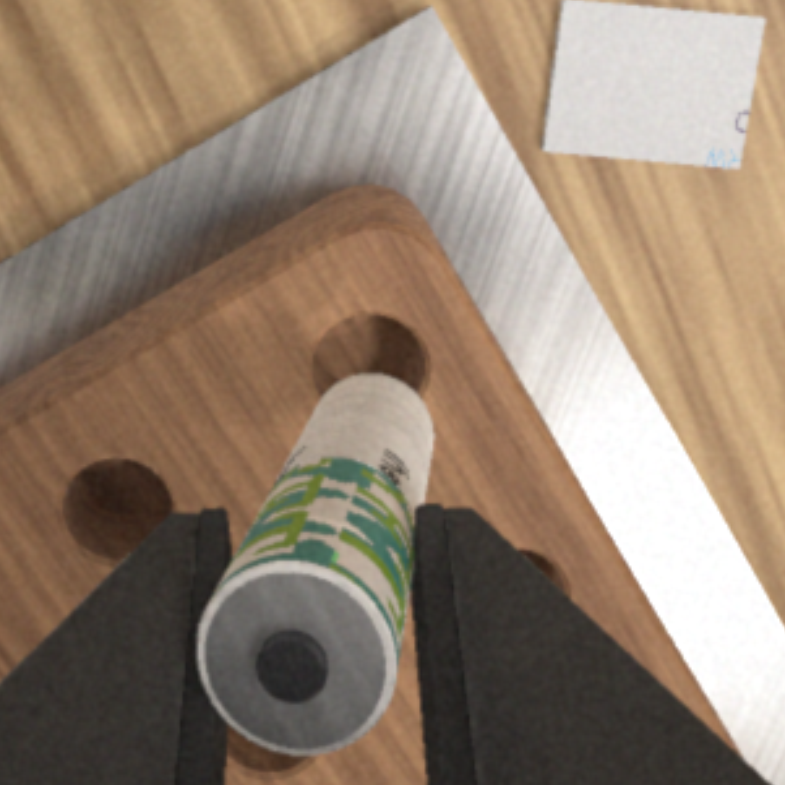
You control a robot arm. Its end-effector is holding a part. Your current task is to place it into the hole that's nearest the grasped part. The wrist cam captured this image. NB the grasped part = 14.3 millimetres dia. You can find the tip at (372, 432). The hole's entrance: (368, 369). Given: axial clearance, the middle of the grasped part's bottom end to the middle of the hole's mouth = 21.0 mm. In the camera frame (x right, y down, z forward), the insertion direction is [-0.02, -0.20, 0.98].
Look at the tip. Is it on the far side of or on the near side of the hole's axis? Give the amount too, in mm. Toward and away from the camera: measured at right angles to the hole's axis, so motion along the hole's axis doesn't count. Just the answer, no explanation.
Near side, 0.5 mm

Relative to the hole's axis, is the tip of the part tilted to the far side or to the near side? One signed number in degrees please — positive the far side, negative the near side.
+7

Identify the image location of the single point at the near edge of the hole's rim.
(361, 315)

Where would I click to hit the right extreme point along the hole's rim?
(425, 362)

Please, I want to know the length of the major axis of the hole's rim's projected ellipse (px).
114 px

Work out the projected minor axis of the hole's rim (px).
107 px

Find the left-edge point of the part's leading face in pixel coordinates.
(312, 437)

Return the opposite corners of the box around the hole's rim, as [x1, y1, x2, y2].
[312, 315, 425, 422]

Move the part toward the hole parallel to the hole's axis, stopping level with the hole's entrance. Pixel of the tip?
(364, 367)

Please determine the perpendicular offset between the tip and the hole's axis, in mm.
0.8 mm

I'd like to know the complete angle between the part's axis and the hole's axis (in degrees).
11°
